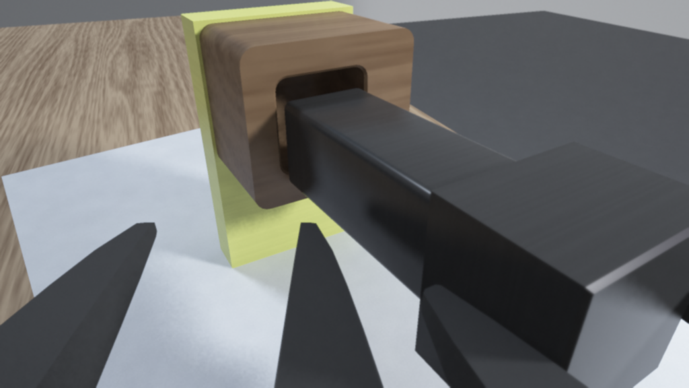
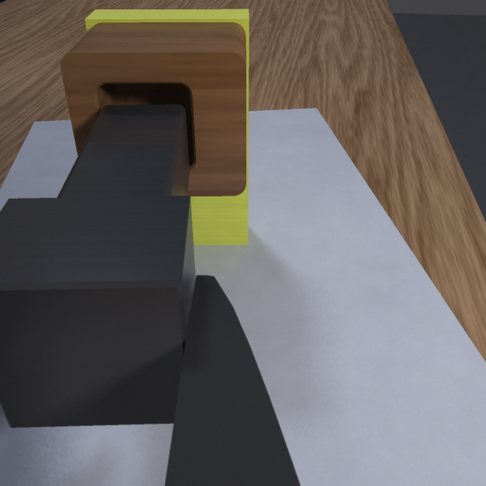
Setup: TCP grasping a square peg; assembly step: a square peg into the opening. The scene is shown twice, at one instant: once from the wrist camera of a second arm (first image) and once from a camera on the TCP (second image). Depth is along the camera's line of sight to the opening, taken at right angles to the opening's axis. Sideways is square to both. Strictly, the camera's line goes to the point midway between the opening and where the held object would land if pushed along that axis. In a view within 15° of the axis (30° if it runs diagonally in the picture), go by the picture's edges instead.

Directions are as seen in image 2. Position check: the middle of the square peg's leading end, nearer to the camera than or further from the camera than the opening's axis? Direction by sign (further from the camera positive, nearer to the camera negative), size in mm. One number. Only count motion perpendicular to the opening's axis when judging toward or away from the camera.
5.3
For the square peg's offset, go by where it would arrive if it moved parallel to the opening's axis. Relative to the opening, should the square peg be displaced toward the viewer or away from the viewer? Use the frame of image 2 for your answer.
Toward the viewer
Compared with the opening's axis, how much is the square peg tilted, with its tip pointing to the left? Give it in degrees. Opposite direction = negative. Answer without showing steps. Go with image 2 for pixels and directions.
2
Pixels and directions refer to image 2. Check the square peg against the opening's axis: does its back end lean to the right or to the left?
Right
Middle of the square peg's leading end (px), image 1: (326, 136)
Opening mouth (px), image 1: (324, 121)
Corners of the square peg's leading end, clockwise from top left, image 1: (283, 102), (362, 87), (361, 165), (289, 185)
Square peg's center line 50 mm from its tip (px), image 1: (408, 190)
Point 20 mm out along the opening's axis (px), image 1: (351, 138)
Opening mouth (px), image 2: (146, 129)
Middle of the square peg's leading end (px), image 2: (147, 143)
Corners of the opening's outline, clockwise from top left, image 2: (94, 84), (189, 84), (194, 169), (108, 169)
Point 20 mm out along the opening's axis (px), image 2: (139, 150)
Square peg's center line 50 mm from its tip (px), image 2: (129, 206)
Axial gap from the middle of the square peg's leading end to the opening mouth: 1.6 mm
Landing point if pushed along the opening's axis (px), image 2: (147, 142)
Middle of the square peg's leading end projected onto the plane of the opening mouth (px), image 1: (324, 135)
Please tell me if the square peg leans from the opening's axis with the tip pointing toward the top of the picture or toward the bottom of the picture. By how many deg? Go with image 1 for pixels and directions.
Down, 1 deg
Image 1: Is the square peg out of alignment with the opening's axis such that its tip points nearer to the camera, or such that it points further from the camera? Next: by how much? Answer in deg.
Nearer, 1 deg
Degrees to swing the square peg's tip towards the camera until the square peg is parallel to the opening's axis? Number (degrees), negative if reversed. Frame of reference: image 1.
-1
